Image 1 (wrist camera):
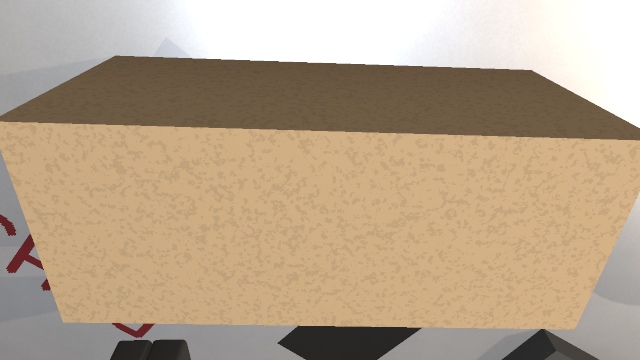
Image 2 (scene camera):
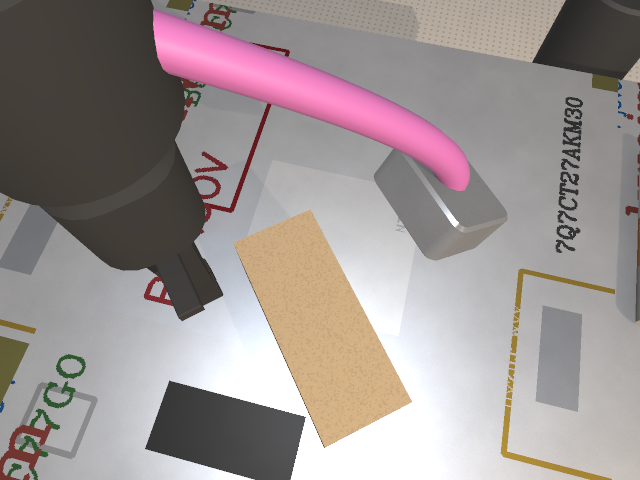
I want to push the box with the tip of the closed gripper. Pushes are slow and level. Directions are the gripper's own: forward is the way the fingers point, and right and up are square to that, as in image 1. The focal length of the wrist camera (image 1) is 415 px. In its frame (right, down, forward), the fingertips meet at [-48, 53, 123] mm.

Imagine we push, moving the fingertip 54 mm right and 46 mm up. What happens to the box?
It slides along with almost no turn.
